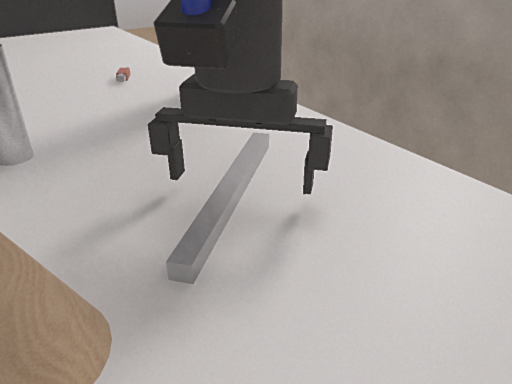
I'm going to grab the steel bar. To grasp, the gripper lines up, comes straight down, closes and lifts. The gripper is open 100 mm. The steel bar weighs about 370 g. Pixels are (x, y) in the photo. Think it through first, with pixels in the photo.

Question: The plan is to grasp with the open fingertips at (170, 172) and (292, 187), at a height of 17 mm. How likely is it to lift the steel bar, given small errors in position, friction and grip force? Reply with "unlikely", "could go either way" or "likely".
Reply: Way in: clear.
Between the pads: nothing. They close 2 mm short of it.
Answer: unlikely
